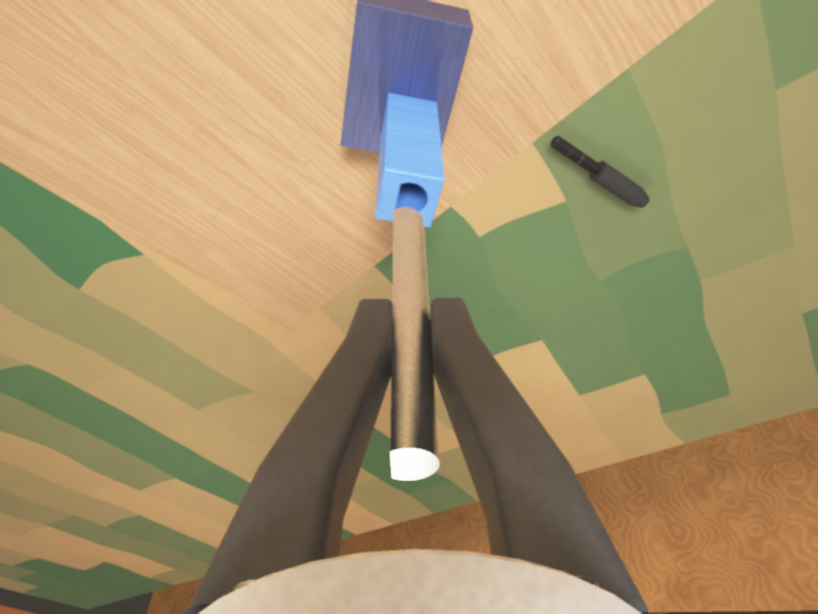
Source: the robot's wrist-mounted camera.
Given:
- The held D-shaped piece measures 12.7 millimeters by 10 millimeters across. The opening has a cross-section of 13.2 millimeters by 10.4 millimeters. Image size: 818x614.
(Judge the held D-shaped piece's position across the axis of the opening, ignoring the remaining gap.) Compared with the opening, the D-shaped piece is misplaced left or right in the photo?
Left
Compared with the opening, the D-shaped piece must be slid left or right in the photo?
Right
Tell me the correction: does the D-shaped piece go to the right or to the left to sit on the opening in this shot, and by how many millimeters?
To the right, 1.4 millimeters
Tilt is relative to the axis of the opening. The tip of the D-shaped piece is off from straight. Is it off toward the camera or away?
away
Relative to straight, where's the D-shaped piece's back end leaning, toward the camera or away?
It's leaning toward the camera.
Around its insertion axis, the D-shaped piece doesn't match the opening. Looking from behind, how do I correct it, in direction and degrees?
Clockwise by 12°
